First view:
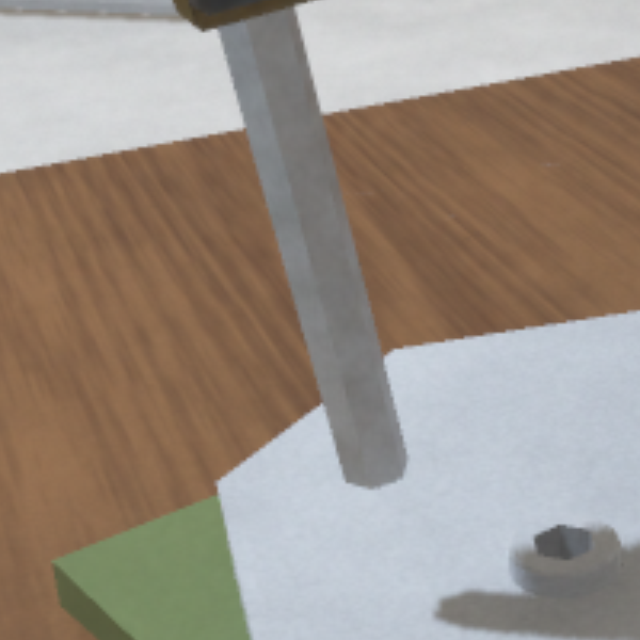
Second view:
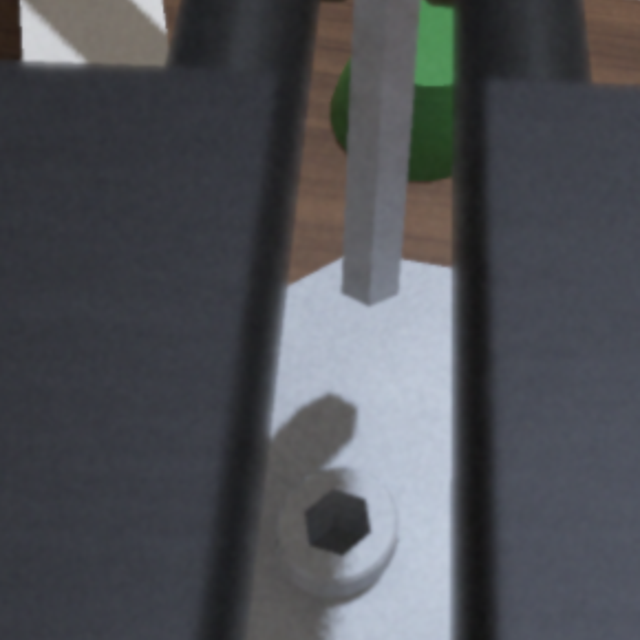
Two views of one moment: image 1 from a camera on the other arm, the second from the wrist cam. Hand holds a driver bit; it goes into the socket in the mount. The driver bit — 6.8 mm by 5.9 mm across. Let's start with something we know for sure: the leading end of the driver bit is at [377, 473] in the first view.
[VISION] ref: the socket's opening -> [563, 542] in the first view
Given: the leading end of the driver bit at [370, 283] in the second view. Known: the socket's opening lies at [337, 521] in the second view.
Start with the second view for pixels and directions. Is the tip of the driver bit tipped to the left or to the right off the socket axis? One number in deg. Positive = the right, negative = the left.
-1
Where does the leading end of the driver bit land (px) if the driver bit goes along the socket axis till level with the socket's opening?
[368, 354]
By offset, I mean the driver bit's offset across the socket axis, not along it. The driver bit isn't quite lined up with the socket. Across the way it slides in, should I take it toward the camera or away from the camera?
toward
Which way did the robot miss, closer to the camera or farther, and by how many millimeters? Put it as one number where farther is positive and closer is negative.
+18.9 mm
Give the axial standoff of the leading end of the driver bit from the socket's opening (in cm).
1.36
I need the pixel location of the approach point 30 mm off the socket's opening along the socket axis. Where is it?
[339, 358]
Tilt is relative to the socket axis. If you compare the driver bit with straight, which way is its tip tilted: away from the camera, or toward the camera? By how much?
Toward the camera, 6 degrees
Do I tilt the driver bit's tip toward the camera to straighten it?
No.
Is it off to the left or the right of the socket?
right
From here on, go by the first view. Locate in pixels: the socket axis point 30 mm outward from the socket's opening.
[548, 288]
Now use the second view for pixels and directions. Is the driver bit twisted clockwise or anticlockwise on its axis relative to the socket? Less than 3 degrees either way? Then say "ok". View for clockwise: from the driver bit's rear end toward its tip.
clockwise
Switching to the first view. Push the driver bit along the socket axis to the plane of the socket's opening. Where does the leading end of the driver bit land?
[392, 583]
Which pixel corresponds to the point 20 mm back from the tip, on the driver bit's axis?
[330, 295]
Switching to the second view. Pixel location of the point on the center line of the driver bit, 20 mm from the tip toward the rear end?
[378, 146]
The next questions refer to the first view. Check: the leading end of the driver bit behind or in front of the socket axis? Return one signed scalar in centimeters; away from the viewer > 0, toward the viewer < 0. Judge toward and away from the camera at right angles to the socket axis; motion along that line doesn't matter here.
-0.49
